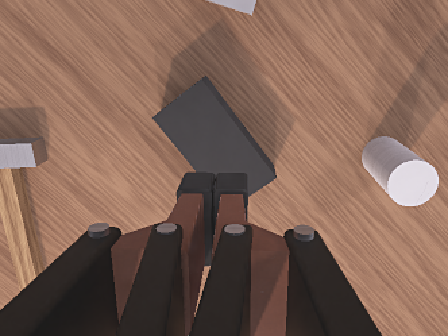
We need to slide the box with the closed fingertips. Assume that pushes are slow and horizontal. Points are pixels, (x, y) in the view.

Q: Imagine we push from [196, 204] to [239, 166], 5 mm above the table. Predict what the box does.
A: It slides, and turns counterclockwise by about 35° (seen from above).
